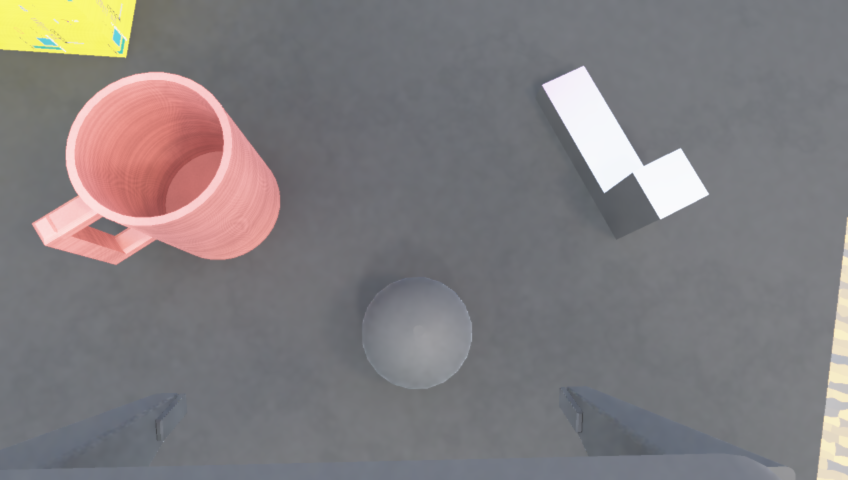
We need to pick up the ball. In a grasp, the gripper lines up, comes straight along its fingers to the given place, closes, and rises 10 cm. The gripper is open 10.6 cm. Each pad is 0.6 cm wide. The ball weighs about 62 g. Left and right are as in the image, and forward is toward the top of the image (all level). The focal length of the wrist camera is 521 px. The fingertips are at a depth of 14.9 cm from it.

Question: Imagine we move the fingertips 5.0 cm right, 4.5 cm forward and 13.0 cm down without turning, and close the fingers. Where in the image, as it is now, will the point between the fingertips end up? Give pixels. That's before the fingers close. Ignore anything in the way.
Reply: (479, 288)

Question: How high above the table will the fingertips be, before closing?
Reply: 2.4 cm

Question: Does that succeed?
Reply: No.

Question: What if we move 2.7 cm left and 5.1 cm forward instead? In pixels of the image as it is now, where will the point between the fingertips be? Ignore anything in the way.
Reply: (289, 224)

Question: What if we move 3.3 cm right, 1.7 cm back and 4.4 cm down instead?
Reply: (470, 433)

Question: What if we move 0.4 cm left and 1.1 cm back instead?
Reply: (360, 439)

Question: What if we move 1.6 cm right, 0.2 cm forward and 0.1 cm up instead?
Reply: (433, 393)
